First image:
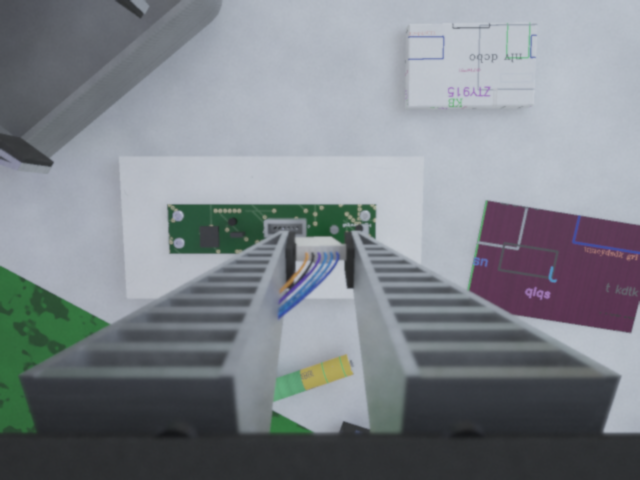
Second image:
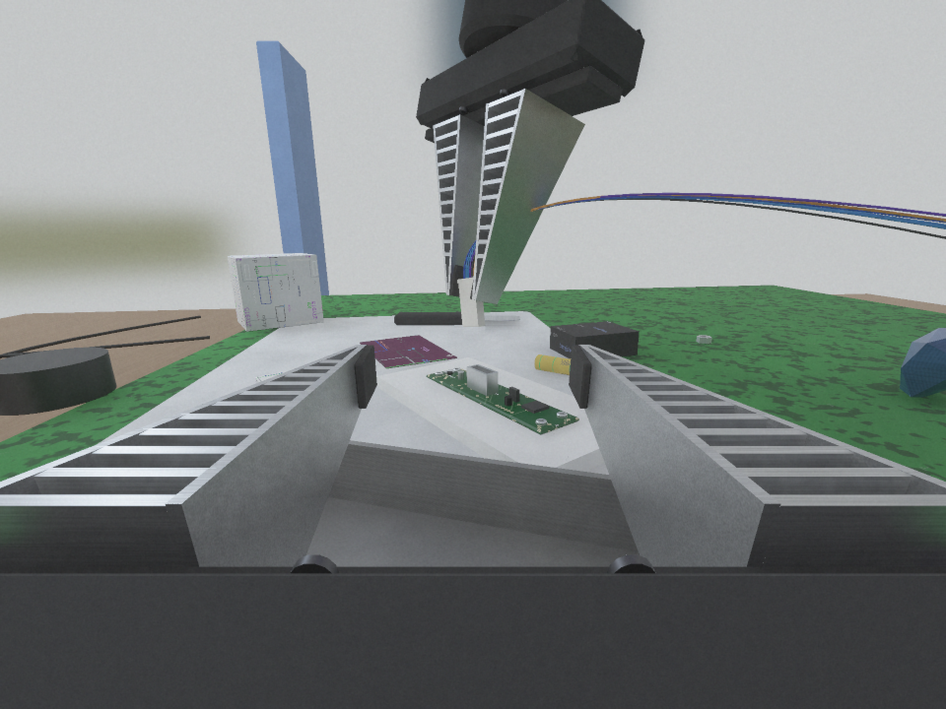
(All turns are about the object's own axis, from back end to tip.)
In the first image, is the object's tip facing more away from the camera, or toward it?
Away
